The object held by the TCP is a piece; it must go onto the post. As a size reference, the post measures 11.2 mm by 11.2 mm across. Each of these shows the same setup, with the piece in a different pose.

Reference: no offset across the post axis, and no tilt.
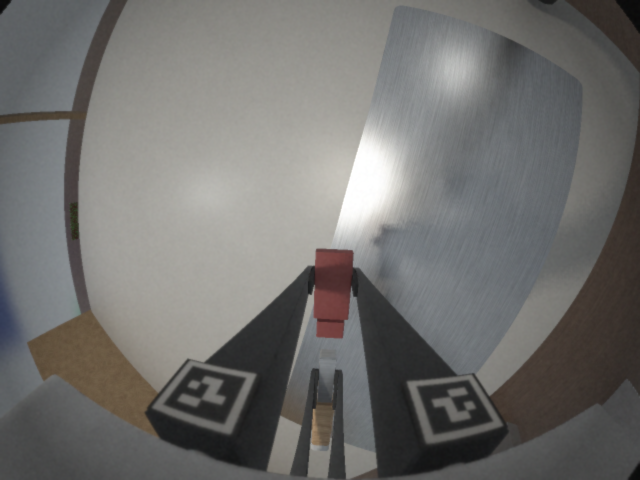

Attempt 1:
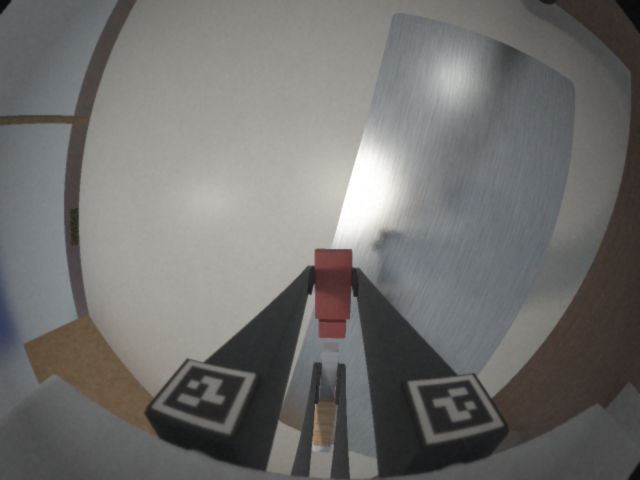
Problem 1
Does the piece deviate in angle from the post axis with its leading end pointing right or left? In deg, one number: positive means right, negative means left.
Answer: 2

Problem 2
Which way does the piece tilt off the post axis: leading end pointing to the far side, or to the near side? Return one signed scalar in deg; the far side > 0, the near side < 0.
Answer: 2

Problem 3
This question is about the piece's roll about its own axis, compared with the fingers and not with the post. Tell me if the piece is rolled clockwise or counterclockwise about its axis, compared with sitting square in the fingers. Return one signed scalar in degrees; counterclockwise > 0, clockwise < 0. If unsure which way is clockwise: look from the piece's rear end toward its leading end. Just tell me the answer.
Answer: 0
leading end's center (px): (332, 331)
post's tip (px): (330, 345)
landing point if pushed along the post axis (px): (330, 347)

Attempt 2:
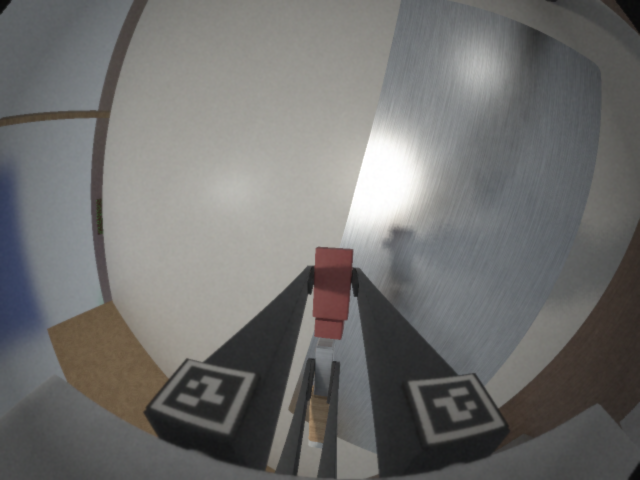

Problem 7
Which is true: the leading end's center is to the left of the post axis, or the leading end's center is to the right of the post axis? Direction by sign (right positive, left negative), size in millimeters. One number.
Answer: 2

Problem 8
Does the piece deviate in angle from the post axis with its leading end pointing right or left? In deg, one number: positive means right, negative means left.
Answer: 0

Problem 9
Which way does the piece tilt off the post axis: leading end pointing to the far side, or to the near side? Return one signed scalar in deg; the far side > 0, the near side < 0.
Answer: -6

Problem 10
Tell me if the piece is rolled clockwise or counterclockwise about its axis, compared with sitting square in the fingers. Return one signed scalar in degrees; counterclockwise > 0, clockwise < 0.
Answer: -7
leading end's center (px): (329, 332)
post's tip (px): (325, 342)
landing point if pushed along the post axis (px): (328, 343)

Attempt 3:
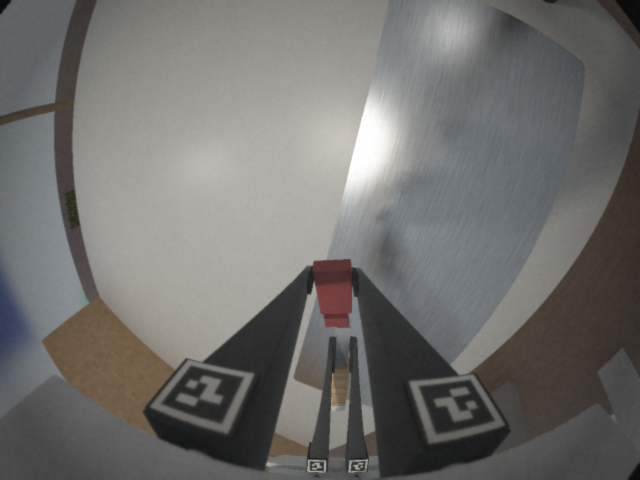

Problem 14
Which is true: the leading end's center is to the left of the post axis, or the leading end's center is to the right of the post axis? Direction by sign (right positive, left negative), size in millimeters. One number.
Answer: -5

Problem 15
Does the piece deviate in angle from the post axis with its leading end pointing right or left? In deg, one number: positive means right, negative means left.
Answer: 4

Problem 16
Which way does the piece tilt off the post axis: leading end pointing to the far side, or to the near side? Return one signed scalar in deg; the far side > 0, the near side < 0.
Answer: 20

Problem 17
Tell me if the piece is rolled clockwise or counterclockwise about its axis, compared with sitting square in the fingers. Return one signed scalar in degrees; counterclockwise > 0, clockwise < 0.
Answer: 2
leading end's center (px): (336, 317)
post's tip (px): (343, 322)
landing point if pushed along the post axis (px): (336, 327)

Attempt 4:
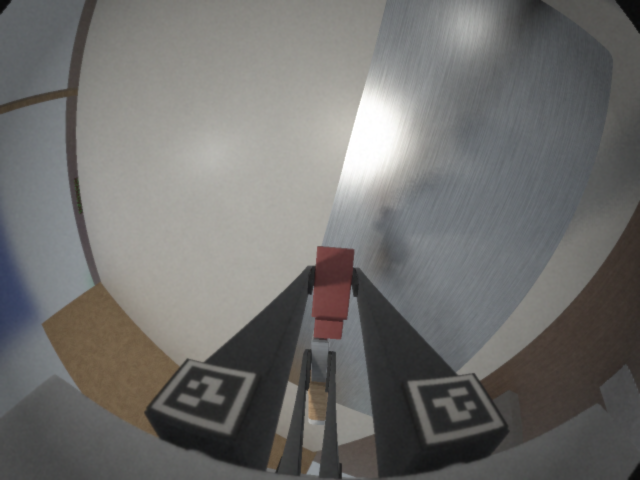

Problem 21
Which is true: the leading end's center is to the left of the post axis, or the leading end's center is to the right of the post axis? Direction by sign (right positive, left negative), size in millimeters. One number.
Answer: 4

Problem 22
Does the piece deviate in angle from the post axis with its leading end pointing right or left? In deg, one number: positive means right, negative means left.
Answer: -3

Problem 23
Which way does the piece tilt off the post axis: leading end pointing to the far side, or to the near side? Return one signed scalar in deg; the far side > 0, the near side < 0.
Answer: -19

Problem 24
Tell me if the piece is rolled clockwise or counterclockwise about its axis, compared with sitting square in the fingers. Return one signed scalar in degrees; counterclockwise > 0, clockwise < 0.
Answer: 0
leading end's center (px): (327, 333)
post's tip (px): (321, 335)
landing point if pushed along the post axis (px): (327, 339)
